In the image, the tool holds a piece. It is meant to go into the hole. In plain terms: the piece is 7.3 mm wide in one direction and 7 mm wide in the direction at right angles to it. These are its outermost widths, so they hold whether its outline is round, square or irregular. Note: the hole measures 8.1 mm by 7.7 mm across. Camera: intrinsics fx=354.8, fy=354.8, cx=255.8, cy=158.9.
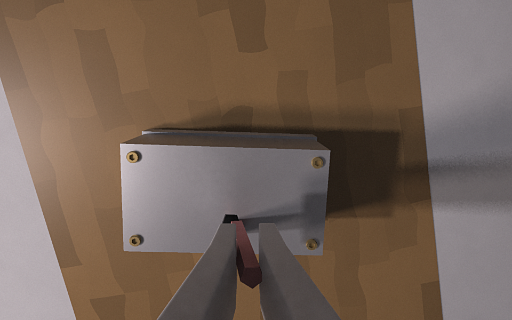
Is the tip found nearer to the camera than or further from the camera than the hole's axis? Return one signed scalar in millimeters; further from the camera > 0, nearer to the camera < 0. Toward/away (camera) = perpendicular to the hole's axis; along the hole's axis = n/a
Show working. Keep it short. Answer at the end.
Tip at (236, 227), hole at (231, 222)
Gap along the axis ≈ 1.6 mm
Pushed straight in, it lands at (236, 226)
Its miss has a component of 3.4 px further from the camera
Scale that way ≈ 2.12 px/mm
Offset = 3.4 / 2.12 = 1.6 mm
So: 1.6
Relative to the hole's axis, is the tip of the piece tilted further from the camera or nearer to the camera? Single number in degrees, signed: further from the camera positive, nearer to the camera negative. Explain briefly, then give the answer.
Tip at (236, 227)
50 mm back along its center line: (251, 274)
If it were straight, that would be at (232, 288)
The difference has a component of 14.8 px nearer to the camera
At about 3.01 px/mm, that's 14.8 / 3.01 = 4.9 mm
Its tail end leans asin(4.9 / 50) = 6° that way, so its tip points further from the camera
So: 6
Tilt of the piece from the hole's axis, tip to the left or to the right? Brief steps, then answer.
Tip at (236, 227)
50 mm back along its center line: (251, 274)
If it were straight, that would be at (232, 288)
The difference has a component of 17.7 px to the right
At about 3.27 px/mm, that's 17.7 / 3.27 = 5.4 mm
Its tail end leans asin(5.4 / 50) = 6° that way, so its tip points to the left
So: Left
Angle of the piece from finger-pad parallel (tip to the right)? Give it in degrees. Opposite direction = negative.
-7
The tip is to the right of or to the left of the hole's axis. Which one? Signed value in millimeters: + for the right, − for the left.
2.6
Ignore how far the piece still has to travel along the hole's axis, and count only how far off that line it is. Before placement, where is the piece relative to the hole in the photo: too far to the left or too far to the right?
It's too far to the right.
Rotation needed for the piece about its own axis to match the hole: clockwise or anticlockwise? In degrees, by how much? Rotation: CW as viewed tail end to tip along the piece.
2° clockwise
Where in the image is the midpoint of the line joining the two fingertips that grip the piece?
(247, 253)
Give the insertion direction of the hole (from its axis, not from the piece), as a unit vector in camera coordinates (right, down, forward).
[-0.03, -0.18, 0.98]
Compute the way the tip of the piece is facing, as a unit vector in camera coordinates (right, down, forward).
[-0.15, -0.10, 0.98]
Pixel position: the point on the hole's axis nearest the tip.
(231, 223)
